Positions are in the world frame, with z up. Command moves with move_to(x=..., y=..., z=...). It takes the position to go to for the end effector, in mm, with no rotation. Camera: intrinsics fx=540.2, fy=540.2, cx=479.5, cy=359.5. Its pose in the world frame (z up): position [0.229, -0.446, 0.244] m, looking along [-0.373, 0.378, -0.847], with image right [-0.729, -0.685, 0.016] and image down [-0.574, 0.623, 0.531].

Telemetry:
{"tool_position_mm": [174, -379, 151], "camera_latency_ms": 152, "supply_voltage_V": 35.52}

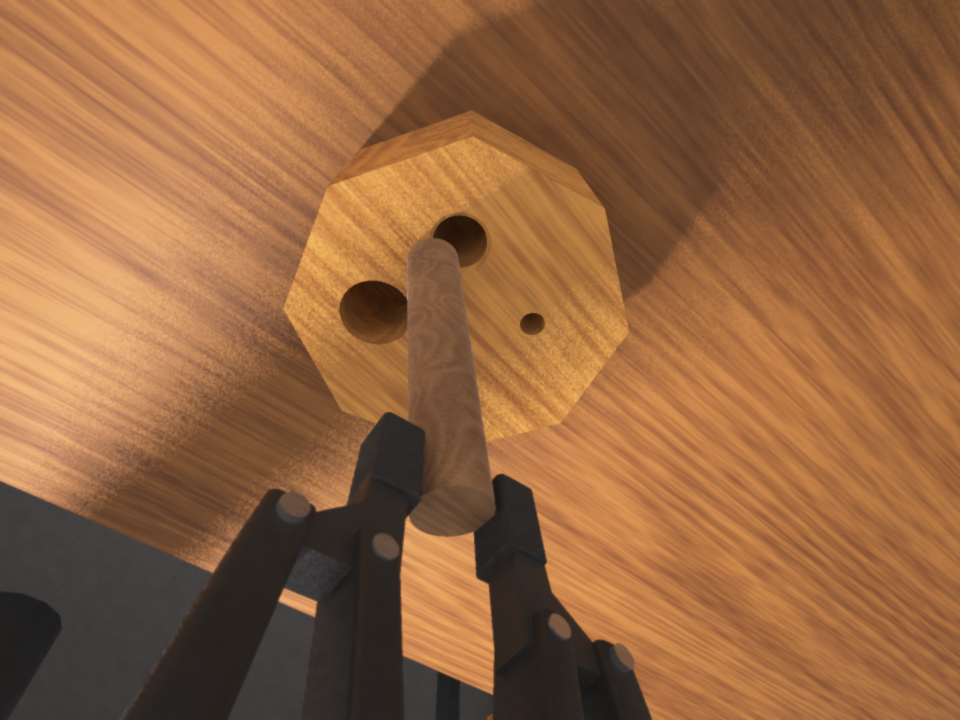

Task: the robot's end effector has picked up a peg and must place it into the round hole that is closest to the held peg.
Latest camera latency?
152 ms
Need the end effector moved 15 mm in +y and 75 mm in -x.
move_to(x=99, y=-364, z=151)
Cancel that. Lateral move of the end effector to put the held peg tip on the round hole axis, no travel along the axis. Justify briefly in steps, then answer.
Now at [174, -379, 151]
Move by [-3, -11, 0]
x: 174 - 3 = 171
y: -379 - 11 = -390
z: 151 + 0 = 151
So: move_to(x=171, y=-390, z=151)
